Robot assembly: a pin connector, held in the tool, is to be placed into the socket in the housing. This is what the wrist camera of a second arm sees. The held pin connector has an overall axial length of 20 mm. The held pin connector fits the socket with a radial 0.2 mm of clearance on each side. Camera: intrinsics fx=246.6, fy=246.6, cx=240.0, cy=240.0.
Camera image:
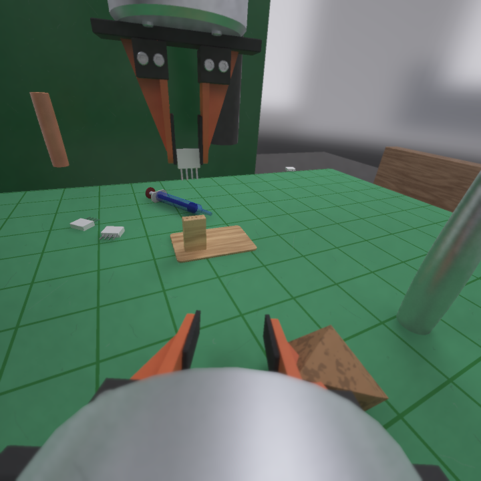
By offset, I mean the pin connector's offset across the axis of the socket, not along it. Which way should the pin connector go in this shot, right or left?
It should go right.

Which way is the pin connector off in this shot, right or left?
It's off to the left.

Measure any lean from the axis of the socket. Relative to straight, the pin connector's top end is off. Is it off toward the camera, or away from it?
away
